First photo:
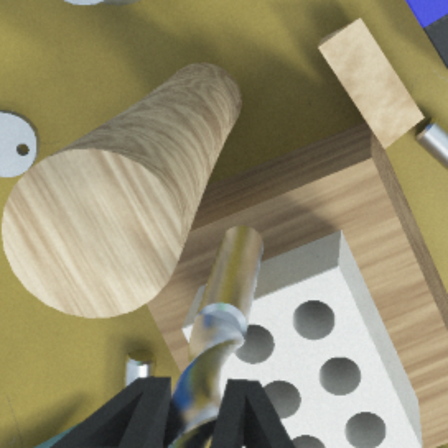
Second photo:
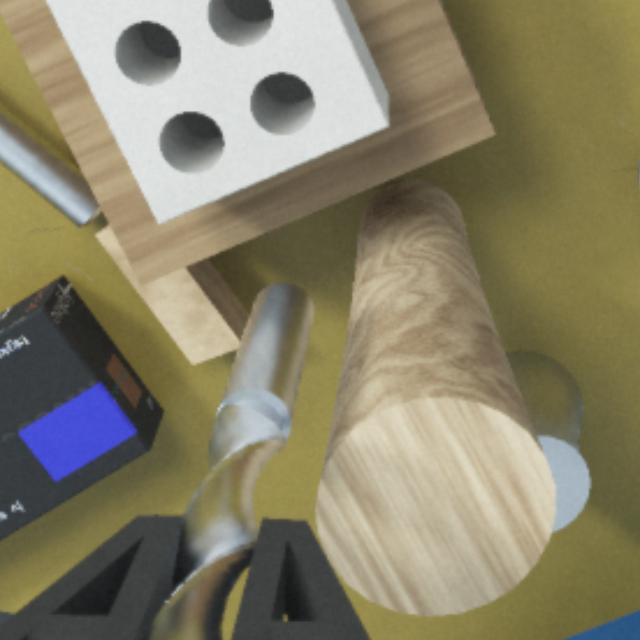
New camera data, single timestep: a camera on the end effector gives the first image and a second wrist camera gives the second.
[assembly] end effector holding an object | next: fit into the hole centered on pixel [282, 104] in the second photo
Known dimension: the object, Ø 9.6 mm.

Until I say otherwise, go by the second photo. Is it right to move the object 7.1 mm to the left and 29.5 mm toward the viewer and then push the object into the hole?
No. Tilt the object's back end 2 deg to the right, pivoting on its leading end. Then make that move, and slide it straight in.

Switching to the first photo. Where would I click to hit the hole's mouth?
(253, 344)

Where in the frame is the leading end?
(242, 244)

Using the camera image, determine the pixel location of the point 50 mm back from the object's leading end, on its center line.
(212, 355)

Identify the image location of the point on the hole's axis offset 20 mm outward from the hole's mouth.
(242, 386)

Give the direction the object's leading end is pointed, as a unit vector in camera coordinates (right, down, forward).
[-0.05, -0.20, 0.98]

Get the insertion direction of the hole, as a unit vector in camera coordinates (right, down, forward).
[-0.01, -0.19, 0.98]

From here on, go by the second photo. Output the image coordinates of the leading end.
(284, 309)

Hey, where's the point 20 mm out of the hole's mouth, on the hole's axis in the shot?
(273, 135)

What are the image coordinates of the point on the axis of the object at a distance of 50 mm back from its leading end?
(242, 461)

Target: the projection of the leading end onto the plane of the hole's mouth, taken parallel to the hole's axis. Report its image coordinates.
(288, 281)

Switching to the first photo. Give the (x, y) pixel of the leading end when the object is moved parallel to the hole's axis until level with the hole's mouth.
(249, 225)
